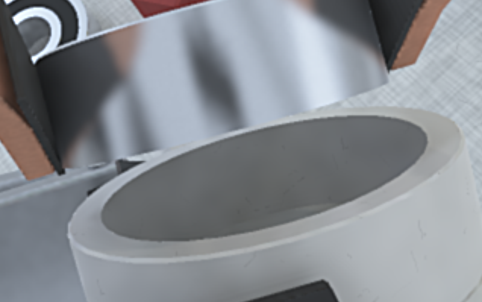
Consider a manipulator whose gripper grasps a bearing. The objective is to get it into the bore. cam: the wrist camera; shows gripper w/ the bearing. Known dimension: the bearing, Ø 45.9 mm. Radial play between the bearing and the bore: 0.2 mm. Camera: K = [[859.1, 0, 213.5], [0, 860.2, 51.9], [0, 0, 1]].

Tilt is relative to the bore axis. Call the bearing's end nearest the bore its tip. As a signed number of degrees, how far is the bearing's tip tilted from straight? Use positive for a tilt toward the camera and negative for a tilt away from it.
+10°
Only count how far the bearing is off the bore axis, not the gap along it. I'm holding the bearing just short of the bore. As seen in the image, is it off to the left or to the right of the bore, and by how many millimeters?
To the left, 3 mm
